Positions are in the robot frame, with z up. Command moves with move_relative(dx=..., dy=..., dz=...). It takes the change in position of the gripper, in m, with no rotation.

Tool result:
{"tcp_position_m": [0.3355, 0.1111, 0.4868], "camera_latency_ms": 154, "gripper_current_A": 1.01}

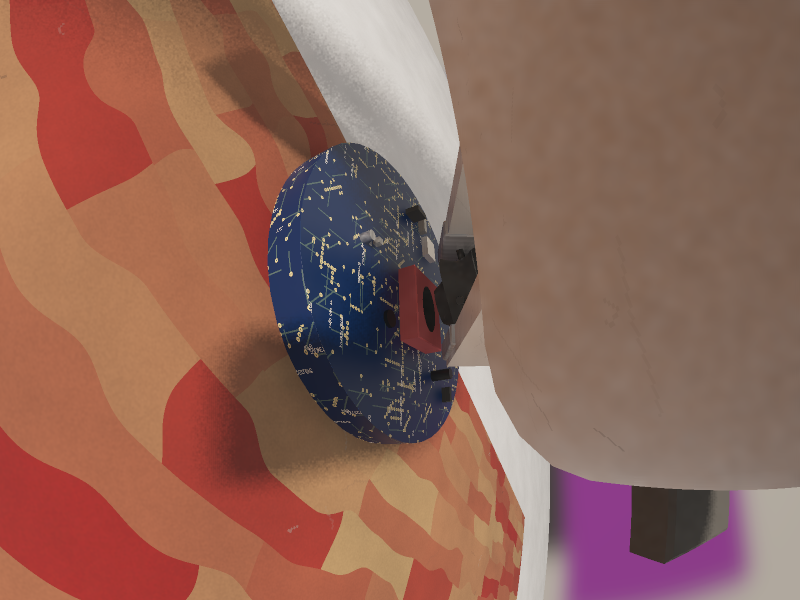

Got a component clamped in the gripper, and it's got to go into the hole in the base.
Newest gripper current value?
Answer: 1.01 A

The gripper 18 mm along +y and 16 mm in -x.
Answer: move_relative(dx=-0.0160, dy=0.0180, dz=0.0000)
